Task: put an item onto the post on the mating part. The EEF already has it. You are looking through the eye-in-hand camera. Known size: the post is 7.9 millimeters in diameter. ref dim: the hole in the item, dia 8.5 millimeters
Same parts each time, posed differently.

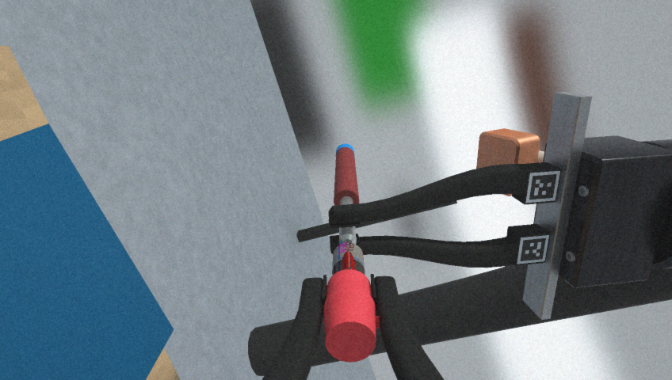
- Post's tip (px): (347, 243)
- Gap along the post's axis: 11 mm

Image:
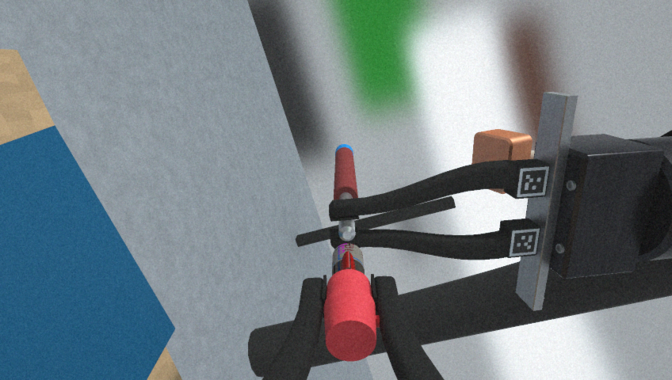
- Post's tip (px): (347, 235)
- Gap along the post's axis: 20 mm

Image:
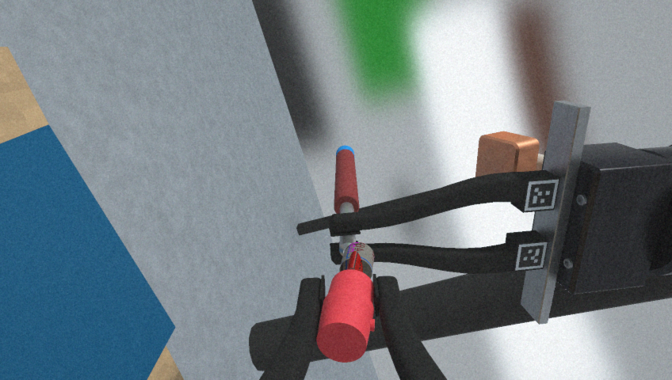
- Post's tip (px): (347, 252)
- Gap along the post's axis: 12 mm

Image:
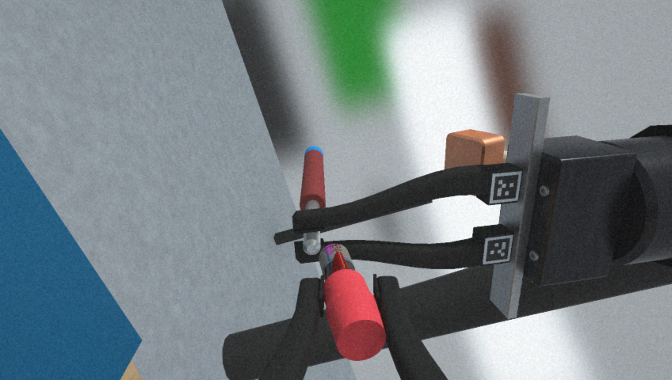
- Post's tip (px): (311, 249)
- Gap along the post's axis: 7 mm

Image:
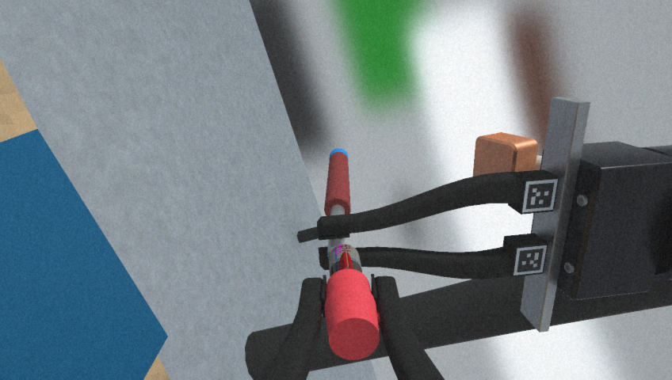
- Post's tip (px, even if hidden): (336, 256)
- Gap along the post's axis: 3 mm

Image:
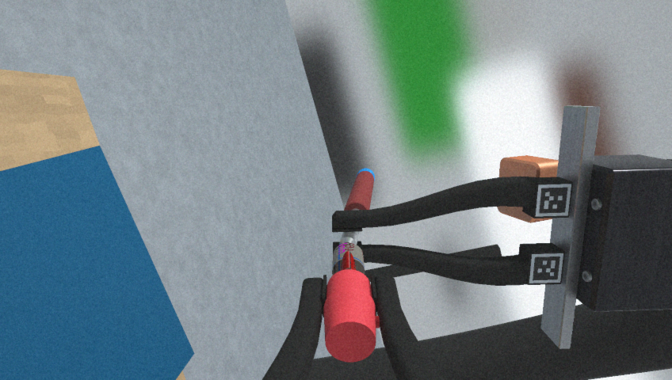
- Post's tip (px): (347, 246)
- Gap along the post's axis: 11 mm

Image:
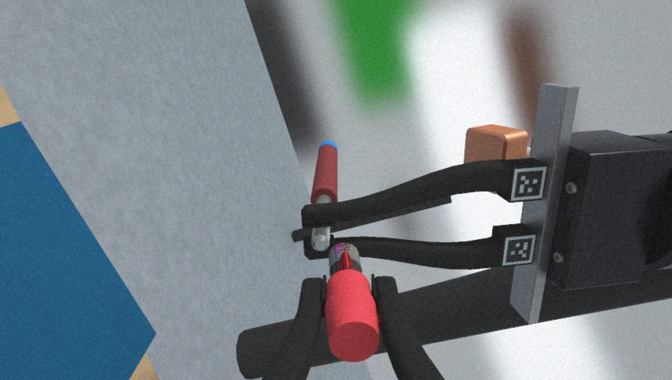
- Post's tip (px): (320, 245)
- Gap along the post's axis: 0 mm

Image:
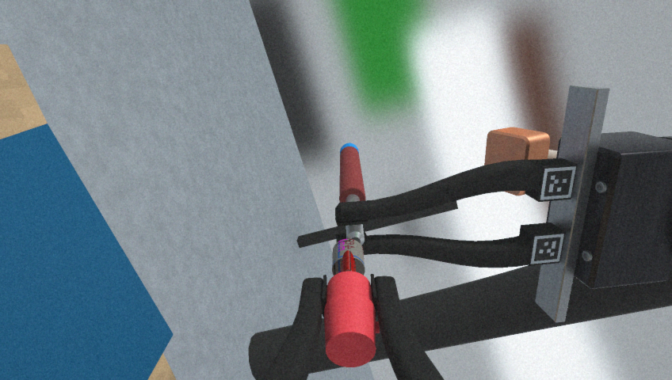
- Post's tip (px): (355, 241)
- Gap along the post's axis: 5 mm
